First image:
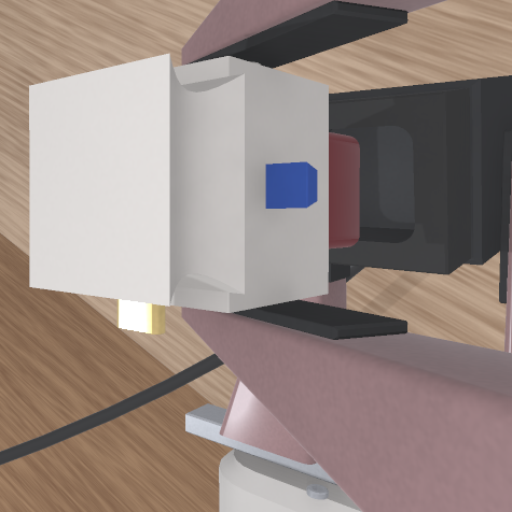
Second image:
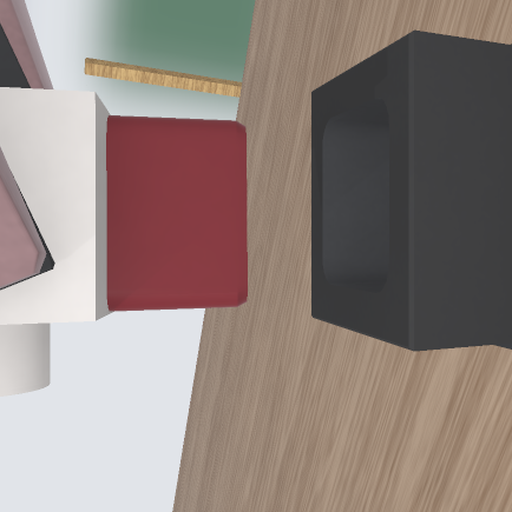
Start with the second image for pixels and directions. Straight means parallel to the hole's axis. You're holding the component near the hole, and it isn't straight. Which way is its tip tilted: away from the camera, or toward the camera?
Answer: toward
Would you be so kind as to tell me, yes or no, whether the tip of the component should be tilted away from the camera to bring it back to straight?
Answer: Yes
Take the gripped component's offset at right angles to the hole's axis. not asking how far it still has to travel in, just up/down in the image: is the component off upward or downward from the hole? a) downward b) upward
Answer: a
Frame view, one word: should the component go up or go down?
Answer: up
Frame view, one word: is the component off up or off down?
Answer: down
